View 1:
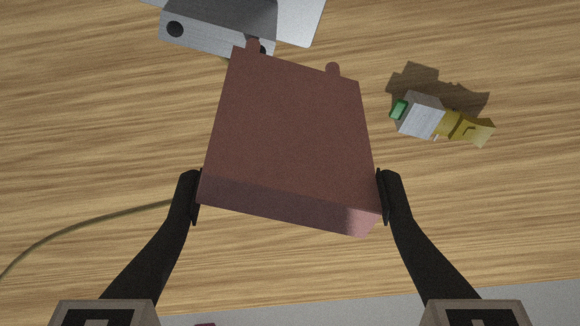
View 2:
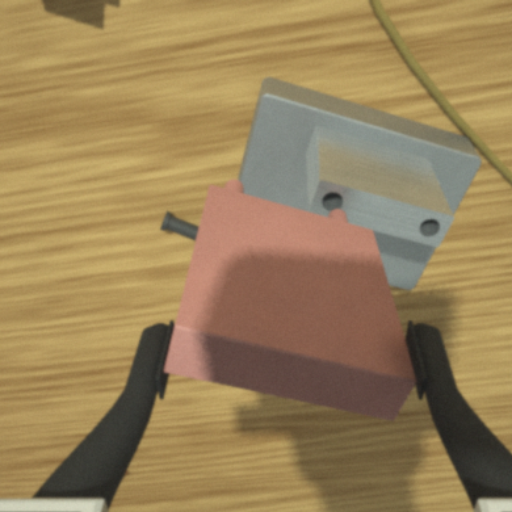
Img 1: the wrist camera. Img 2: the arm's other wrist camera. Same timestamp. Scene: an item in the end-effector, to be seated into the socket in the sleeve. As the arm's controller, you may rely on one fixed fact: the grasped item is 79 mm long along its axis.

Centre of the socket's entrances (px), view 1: (217, 40)
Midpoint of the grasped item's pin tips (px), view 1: (293, 55)
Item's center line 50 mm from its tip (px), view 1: (291, 136)
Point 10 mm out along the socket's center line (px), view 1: (213, 51)
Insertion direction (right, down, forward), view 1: [0.00, -0.63, 0.77]
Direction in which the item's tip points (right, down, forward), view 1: [0.02, -0.68, 0.73]
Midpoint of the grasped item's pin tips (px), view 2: (286, 202)
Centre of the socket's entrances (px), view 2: (381, 215)
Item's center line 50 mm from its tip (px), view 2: (289, 293)
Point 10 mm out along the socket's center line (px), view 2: (386, 231)
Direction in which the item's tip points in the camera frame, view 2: [-0.02, -0.58, 0.81]
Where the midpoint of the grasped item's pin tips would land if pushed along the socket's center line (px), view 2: (286, 199)
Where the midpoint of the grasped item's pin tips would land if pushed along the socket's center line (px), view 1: (293, 53)

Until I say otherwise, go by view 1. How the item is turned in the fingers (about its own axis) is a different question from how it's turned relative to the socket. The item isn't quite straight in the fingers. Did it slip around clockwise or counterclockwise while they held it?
It slipped around clockwise, 17 degrees.

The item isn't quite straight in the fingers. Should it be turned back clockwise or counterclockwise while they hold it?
It should be turned back counterclockwise, 17 degrees.

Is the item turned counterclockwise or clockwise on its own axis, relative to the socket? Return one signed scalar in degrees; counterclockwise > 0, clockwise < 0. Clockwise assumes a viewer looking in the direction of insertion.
-1

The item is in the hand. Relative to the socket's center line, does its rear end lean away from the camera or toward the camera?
Away

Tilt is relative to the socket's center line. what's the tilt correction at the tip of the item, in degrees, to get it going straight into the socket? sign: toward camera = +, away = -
-4°

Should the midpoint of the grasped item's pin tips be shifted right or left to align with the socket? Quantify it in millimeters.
Left, 30.3 mm

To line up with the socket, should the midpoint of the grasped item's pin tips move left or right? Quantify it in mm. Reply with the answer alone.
Left, 30.3 mm

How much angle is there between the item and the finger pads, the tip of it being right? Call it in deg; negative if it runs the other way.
1

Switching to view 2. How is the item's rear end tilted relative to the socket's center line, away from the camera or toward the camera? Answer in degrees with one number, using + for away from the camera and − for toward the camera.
-4

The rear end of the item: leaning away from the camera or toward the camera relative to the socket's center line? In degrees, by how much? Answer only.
Toward, 4 degrees
